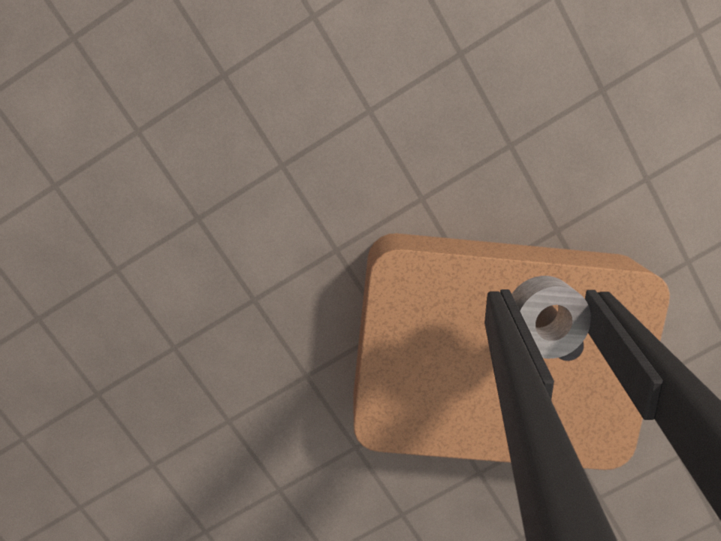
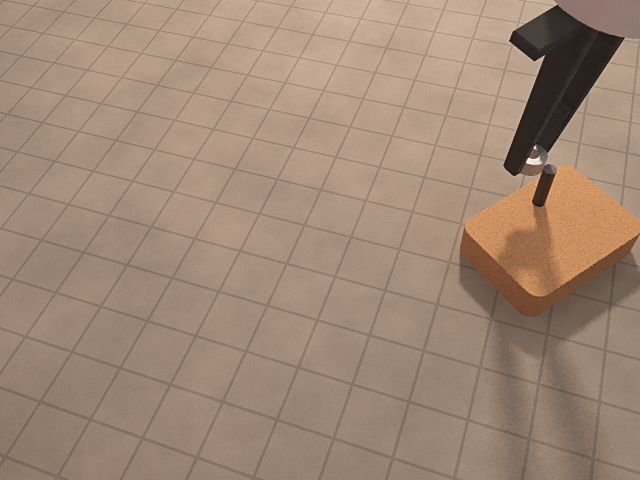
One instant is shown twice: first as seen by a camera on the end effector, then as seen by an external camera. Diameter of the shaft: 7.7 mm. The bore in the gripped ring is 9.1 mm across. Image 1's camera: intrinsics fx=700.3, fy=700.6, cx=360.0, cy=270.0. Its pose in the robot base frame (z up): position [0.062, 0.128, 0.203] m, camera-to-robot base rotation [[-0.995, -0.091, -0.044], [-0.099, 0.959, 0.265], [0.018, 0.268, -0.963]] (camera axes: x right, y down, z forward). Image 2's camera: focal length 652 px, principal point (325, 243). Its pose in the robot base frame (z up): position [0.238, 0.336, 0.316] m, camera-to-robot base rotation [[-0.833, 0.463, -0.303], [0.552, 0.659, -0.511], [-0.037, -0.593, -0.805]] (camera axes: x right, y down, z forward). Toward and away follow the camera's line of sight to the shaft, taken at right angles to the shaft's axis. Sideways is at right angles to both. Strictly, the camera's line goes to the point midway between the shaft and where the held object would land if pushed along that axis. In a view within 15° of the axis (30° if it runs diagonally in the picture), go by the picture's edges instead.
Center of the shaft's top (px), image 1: (568, 346)
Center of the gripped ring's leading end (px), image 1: (540, 310)
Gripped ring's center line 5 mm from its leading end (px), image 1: (547, 317)
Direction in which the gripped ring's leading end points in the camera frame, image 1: [-0.11, -0.27, 0.96]
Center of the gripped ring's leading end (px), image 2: (526, 165)
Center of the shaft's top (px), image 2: (550, 169)
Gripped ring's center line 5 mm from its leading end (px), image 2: (529, 158)
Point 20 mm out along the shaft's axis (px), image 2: (558, 144)
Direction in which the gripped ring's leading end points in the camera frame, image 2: [-0.04, 0.63, 0.77]
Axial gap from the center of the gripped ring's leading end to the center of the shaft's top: 0.1 cm
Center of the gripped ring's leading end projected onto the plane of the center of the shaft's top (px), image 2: (526, 166)
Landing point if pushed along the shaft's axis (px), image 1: (539, 309)
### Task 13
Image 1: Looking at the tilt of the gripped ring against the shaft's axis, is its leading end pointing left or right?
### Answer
Left
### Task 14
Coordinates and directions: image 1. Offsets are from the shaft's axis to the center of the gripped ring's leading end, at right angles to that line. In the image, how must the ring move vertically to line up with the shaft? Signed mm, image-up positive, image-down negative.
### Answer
-10 mm
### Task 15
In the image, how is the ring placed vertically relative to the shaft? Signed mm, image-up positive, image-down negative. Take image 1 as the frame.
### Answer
+10 mm
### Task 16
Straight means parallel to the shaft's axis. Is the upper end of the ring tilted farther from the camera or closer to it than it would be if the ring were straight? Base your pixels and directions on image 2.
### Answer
farther
